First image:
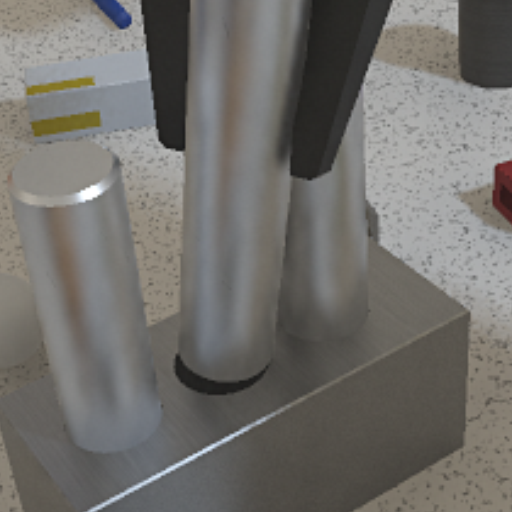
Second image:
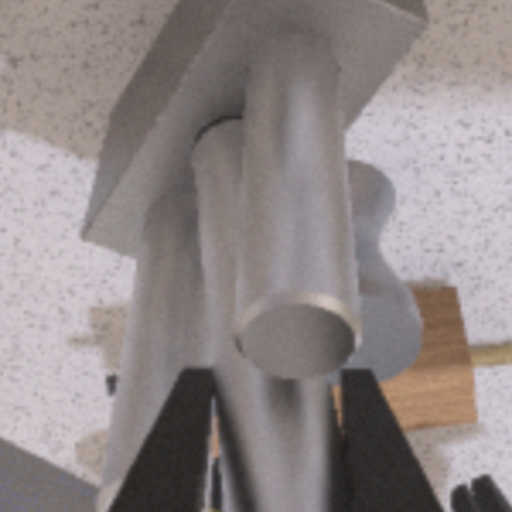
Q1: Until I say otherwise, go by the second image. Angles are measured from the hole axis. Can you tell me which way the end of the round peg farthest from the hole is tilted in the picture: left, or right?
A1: Right
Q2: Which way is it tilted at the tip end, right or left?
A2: left
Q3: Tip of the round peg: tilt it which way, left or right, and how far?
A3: 9° to the right
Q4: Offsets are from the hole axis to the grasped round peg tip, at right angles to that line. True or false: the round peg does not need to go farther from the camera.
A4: False
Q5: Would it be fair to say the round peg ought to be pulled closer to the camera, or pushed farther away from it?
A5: pushed
